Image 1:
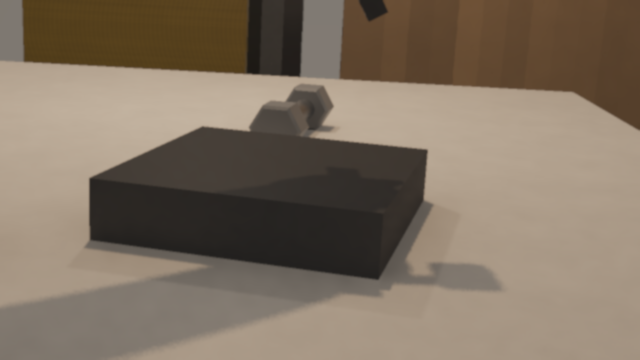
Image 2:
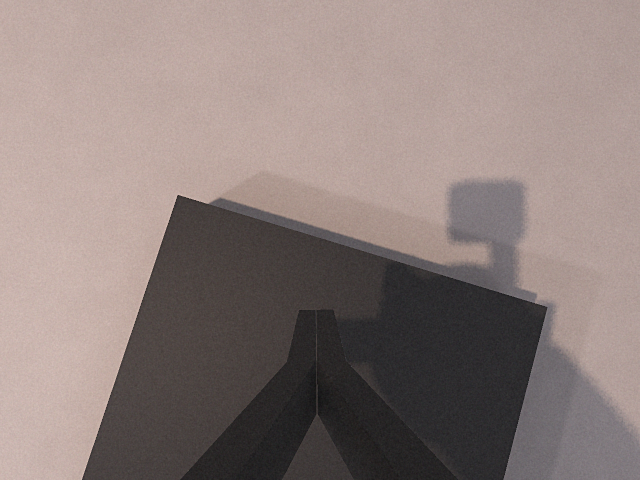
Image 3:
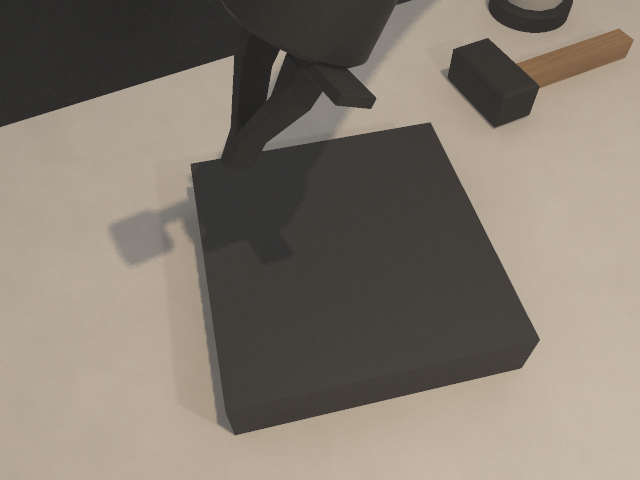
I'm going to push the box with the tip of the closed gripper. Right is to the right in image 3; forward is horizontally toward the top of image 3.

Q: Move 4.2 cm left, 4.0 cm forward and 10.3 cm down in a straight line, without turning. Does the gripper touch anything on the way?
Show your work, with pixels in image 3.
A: Path of the gripper's tip: [236, 164] to [201, 222]
Height above the table: 15.9 cm to 5.6 cm
Nothing is in the way.
Answer: No.
